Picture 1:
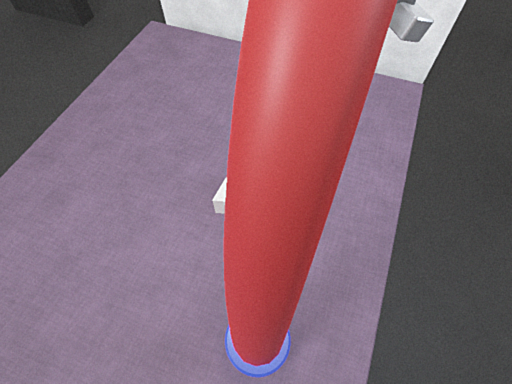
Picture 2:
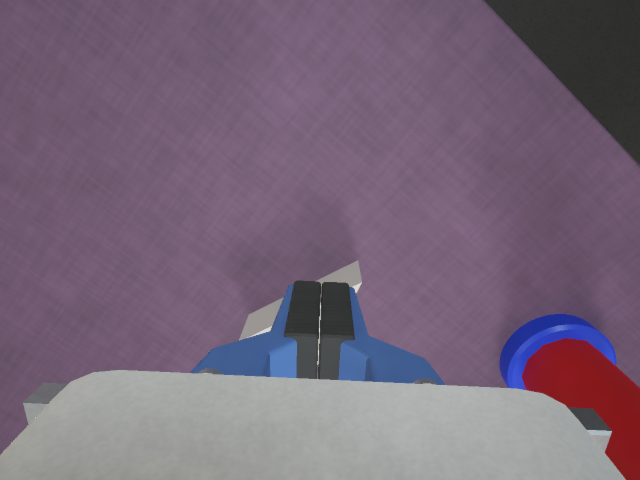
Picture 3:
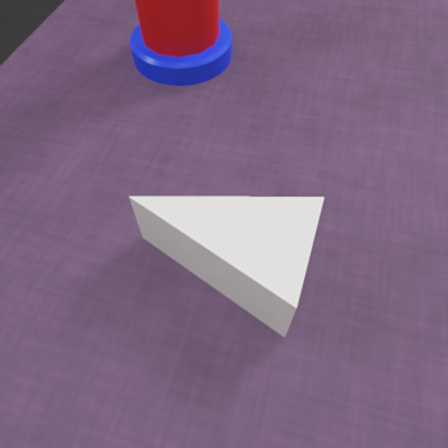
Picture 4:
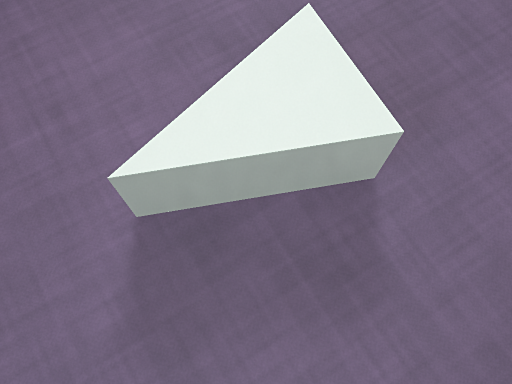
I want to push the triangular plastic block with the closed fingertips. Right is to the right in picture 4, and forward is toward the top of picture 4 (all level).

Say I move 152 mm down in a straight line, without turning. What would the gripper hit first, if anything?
Nothing
